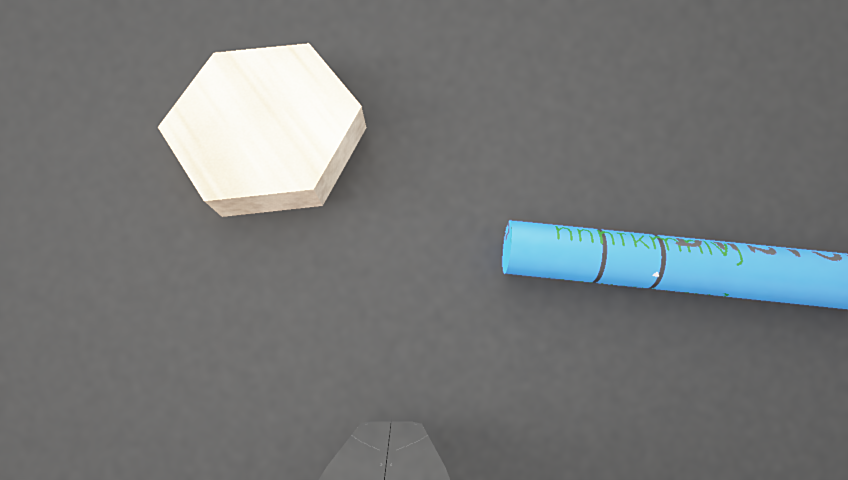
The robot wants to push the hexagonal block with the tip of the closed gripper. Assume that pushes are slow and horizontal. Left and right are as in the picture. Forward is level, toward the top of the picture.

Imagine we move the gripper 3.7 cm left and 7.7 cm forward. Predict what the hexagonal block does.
It slides along with almost no turn.
